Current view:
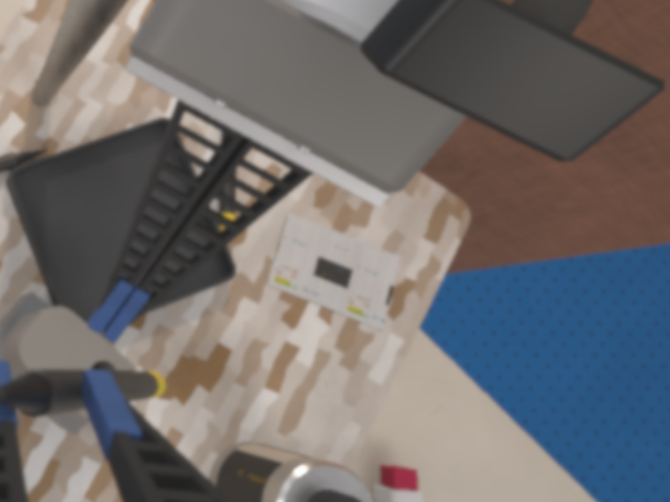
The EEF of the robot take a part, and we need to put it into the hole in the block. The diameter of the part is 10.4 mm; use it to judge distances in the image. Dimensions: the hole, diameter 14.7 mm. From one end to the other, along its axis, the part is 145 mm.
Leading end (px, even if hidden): [152, 384]
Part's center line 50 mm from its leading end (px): [119, 386]
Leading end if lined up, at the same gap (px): [162, 382]
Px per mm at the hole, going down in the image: 2.0
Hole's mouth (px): [103, 375]
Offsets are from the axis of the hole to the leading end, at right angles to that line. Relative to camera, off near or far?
Near
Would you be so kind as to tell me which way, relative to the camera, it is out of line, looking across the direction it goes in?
Toward the camera
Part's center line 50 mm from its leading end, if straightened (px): [222, 393]
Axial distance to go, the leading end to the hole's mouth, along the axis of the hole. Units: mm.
Hard to tell at this size: roughly 53 to 85 mm. A closer look would help.
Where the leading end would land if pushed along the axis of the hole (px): [95, 376]
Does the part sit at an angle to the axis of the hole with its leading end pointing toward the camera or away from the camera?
Away
